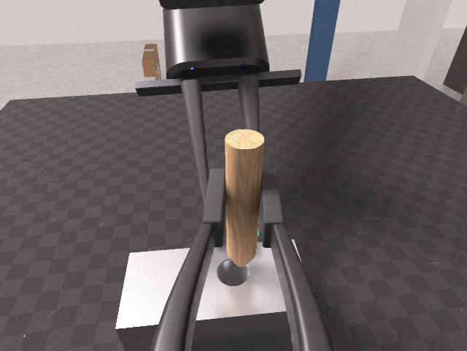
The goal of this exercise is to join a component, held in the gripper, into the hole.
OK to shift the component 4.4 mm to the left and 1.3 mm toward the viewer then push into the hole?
Yes. It's already straight, so go ahead.
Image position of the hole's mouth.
x=233, y=271
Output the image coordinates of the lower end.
x=241, y=262
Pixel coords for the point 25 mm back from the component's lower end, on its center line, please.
x=242, y=230
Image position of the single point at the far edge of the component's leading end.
x=241, y=257
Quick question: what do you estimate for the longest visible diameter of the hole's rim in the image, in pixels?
31
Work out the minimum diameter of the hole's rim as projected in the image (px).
26
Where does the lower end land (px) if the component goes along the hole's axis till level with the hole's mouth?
x=241, y=269
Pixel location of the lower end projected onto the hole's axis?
x=233, y=263
